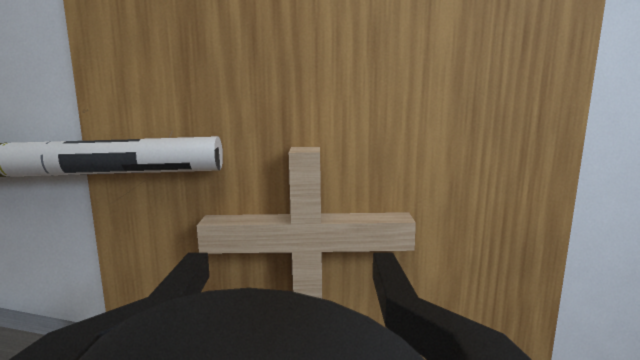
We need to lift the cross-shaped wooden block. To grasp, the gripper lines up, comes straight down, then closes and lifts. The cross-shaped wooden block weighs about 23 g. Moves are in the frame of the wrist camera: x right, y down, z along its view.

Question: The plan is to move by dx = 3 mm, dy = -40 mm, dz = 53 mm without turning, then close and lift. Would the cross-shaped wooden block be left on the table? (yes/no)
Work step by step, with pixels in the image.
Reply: Open fingertips: (245, 156) and (365, 156)
Their height above the table: 10 mm
Way in: clear.
The fingers overlap it by 5 mm from their tips.
Width at the pads: 13 mm
Once gripped, the pads press on it head-on.
Weight: about 23 g
Center of mass: (306, 232), 39 mm horizontally from the middle of where it's gripped
The pads can hold that.
Answer: no

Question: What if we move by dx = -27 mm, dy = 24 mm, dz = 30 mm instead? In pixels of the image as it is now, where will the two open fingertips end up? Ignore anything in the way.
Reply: (162, 308) and (298, 308)

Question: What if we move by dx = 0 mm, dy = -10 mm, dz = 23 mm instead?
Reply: (224, 228) and (365, 229)

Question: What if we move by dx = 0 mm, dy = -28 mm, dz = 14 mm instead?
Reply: (218, 183) and (368, 183)

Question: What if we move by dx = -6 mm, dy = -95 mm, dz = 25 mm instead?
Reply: (209, 16) and (349, 17)

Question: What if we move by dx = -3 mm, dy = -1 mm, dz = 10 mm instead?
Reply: (206, 256) and (359, 256)

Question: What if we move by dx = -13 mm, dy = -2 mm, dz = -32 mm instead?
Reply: (127, 281) and (337, 281)
